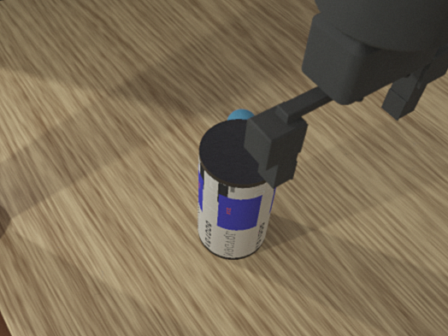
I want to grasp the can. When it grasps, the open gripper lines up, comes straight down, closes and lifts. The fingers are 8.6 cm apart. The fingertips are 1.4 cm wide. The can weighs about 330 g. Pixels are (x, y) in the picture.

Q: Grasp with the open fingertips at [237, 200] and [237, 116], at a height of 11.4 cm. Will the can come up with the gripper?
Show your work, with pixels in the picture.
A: Way in: clear.
The fingers overlap it by 0.8 cm from their tips.
Width at the pads: 6.5 cm
Once gripped, the pads press on it head-on.
Weight: about 330 g
Center of mass: [235, 194], 0.3 cm horizontally from the middle of where it's gripped
The pads can hold that.
Answer: Yes.
